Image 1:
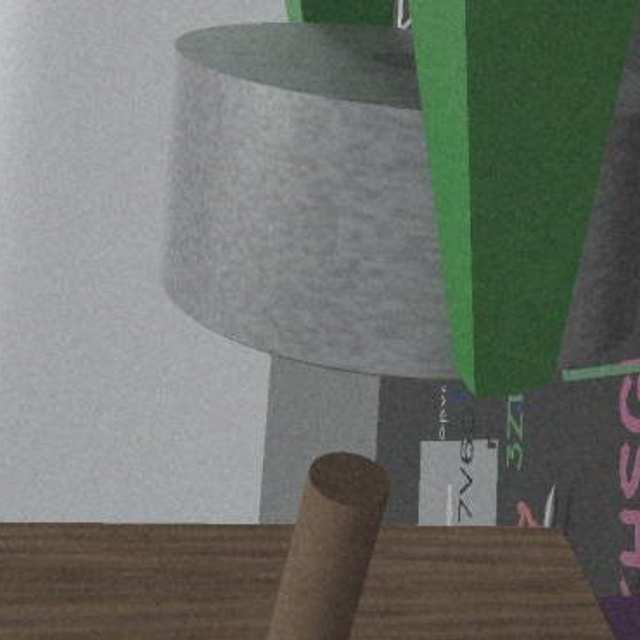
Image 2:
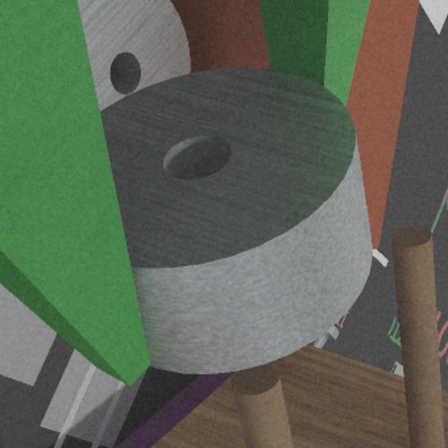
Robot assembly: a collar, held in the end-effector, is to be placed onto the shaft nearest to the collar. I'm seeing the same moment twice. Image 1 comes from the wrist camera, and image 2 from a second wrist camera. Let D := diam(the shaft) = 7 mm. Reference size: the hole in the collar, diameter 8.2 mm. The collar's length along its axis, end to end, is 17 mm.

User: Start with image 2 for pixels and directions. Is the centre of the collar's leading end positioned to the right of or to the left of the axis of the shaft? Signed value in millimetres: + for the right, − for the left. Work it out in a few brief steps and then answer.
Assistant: Leading end at [231, 265], shaft at [255, 379]
Gap along the axis ≈ 19.0 mm
Pushed straight on, it lands at [256, 378]
Its miss has a component of 0.9 px to the right
Scale that way ≈ 7.04 px/mm
Offset = 0.9 / 7.04 = 0.1 mm
So: +0.1
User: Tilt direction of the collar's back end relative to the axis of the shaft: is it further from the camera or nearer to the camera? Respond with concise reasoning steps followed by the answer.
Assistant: If it were straight, the collar would be seen about 59° from end-on
It's seen about 49° from end-on
Its back end leans 59 - 49 = 10° nearer to the camera, so its leading end points further from the camera
So: nearer
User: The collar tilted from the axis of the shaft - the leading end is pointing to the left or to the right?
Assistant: right
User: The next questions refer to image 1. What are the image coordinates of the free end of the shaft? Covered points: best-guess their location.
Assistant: [350, 478]
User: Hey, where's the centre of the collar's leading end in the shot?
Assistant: [402, 281]
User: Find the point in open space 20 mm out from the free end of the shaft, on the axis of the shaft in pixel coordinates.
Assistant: [405, 270]
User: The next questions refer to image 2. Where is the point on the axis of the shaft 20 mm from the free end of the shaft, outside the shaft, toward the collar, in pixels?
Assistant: [229, 259]
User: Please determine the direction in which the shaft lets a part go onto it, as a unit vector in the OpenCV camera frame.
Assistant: [0.13, 0.79, 0.60]
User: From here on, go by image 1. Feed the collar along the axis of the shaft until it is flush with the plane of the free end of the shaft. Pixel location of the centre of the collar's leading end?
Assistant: [350, 479]
